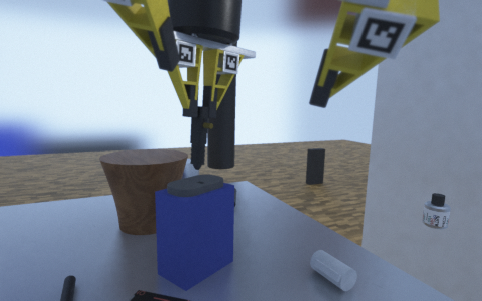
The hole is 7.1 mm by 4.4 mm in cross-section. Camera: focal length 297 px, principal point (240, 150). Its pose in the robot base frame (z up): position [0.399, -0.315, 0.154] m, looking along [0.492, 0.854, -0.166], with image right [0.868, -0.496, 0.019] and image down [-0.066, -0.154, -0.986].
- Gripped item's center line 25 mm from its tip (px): (198, 140)
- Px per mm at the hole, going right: 1.2
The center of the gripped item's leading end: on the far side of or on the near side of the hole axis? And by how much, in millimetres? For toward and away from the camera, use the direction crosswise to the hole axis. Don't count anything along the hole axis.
Hard to tell from this view: probably between 6.0 mm to the near side and 8.0 mm to the far side. A closer look or another angle would help.
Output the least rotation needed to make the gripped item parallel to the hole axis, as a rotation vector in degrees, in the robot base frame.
[-1, -3, 0]
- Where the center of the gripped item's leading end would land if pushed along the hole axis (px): (197, 182)
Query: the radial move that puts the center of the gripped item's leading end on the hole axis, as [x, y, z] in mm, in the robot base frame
[2.5, -2.0, 0.0]
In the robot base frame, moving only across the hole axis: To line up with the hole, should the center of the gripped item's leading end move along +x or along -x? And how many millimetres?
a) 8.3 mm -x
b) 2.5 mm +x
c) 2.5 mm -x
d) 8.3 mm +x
b
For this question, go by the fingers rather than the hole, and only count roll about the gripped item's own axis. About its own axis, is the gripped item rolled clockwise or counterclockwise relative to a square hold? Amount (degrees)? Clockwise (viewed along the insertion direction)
Hard to tell from this view: probably between 29 degrees clockwise and 32 degrees counterclockwise. I'd look again from closer, or from another side.
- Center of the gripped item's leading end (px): (197, 169)
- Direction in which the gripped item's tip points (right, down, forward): [-0.07, 0.99, 0.15]
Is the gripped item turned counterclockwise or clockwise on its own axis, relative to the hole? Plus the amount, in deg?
Unclear from this view: somewhere between 43 degrees clockwise and 18 degrees counterclockwise. A closer look or another angle would help.
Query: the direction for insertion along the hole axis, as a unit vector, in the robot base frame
[0.00, 0.00, -1.00]
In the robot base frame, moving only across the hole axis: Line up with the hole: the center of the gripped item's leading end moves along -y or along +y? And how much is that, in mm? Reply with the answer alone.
-y, 2.0 mm
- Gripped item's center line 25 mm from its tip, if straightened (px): (196, 140)
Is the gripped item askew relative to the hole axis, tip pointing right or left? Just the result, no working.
Left
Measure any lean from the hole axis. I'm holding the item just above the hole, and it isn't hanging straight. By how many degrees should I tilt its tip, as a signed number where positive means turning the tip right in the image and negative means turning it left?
3°
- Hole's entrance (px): (200, 182)
